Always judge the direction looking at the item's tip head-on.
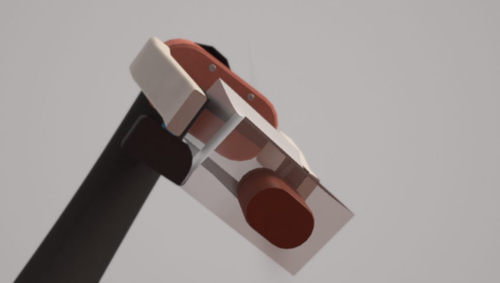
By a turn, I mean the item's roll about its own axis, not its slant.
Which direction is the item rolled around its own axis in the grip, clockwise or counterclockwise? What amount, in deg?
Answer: 5.3° clockwise
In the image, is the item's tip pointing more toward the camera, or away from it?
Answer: toward
